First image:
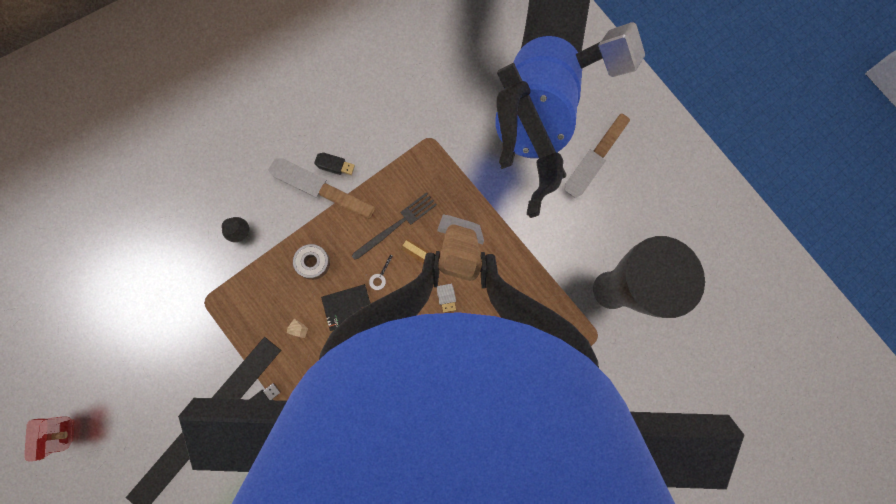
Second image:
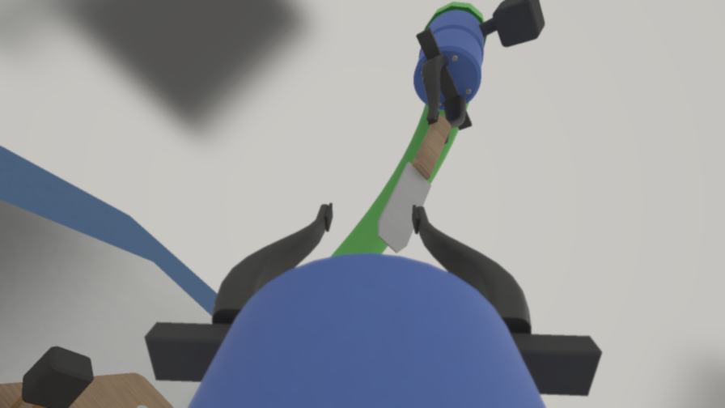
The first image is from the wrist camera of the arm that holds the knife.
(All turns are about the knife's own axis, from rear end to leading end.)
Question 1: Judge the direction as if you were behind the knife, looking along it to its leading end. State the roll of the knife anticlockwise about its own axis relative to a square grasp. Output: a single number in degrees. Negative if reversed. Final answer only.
-15

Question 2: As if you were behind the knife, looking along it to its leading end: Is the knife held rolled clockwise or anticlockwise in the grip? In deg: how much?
15 degrees clockwise

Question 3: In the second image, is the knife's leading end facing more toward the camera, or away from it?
toward

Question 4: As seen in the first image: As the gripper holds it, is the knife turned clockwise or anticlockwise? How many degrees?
15 degrees clockwise

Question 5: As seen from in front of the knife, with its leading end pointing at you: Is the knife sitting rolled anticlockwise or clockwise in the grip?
anticlockwise
